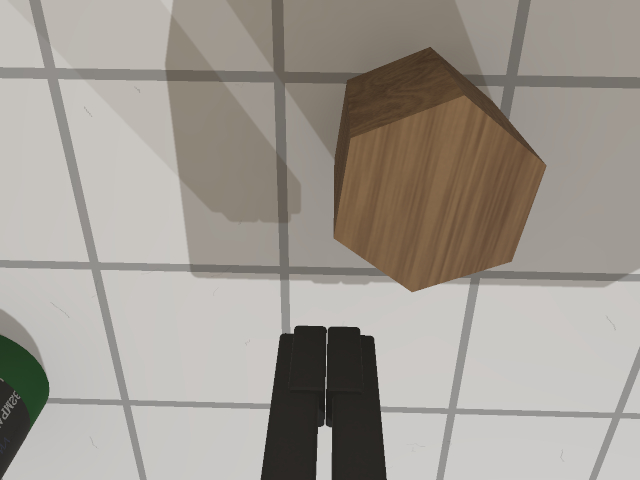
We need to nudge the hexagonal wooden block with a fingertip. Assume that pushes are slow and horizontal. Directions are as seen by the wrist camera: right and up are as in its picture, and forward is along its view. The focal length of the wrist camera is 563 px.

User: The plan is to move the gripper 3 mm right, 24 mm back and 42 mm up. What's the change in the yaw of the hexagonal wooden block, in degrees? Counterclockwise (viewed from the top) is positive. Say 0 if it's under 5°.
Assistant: -25
